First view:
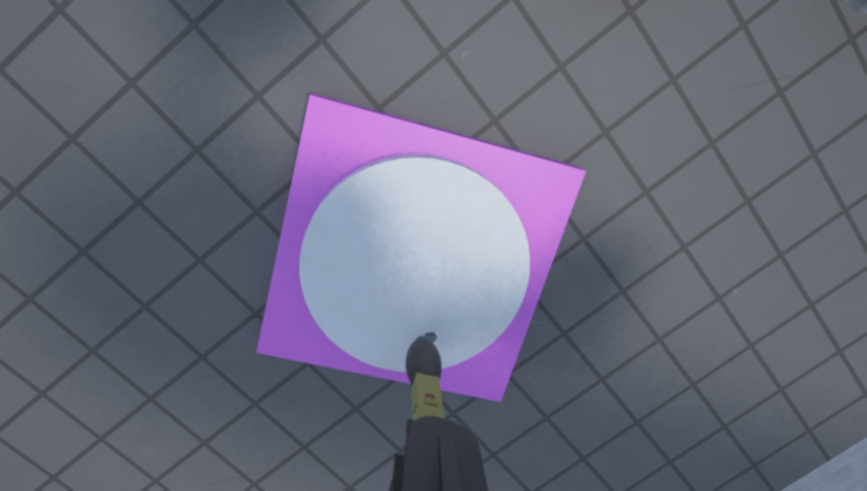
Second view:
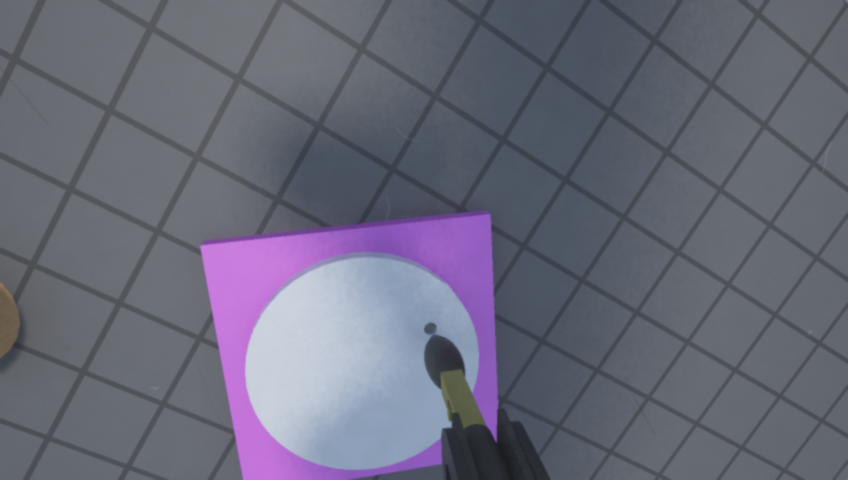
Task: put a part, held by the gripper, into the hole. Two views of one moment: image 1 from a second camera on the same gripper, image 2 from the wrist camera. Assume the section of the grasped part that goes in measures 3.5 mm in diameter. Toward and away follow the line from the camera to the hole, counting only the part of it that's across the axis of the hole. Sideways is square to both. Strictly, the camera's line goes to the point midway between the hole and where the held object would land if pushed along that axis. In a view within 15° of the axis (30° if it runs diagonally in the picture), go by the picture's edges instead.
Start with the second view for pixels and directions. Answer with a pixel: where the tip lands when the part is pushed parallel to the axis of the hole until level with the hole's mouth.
(433, 337)
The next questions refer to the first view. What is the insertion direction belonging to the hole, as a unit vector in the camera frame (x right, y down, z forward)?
[-0.07, -0.33, 0.94]
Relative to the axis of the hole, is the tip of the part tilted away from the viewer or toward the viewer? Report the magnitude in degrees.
1° away
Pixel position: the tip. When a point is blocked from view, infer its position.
(421, 340)
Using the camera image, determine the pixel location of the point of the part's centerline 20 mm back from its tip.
(424, 373)
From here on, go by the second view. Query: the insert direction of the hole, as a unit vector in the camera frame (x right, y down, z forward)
[-0.17, -0.25, 0.95]
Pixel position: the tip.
(434, 339)
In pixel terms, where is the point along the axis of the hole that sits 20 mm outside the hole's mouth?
(443, 358)
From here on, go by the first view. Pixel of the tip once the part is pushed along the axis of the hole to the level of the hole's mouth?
(421, 337)
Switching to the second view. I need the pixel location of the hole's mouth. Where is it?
(430, 328)
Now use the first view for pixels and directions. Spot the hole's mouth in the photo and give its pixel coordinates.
(430, 337)
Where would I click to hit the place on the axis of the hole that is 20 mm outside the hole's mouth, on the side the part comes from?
(435, 370)
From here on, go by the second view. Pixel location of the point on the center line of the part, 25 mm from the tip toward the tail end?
(451, 380)
